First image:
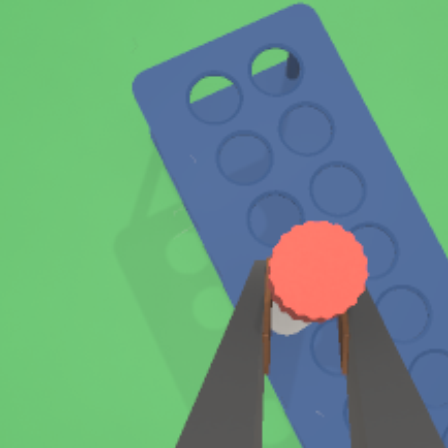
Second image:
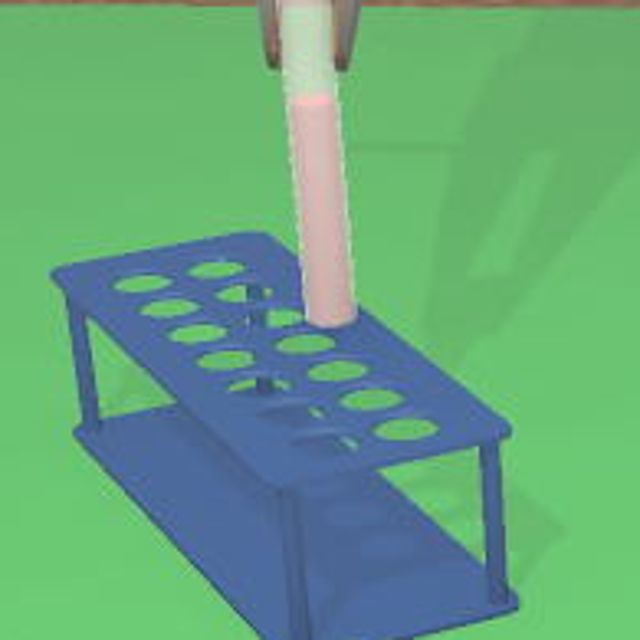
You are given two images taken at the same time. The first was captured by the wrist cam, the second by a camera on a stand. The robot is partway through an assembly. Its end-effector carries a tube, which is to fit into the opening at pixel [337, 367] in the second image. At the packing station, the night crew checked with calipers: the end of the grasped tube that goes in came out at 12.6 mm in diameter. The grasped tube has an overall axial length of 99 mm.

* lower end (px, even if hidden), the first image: (286, 312)
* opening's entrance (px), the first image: (275, 219)
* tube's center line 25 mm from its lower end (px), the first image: (291, 305)
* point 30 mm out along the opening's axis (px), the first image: (280, 196)
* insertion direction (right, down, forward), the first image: [-0.06, 0.18, 0.98]
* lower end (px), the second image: (331, 320)
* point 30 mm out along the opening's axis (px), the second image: (326, 246)
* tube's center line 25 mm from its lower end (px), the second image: (323, 222)
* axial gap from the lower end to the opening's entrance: 1.6 mm
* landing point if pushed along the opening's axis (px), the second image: (332, 326)
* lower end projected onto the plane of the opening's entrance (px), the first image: (286, 313)

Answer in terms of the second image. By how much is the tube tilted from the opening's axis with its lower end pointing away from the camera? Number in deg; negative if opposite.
0

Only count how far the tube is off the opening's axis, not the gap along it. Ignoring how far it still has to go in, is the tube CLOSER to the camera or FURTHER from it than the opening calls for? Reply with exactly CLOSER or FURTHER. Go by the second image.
FURTHER

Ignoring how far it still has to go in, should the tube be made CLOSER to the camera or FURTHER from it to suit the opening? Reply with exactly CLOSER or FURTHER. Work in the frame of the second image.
CLOSER

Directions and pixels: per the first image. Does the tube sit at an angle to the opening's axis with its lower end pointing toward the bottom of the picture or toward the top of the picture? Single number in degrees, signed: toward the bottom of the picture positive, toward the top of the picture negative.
0
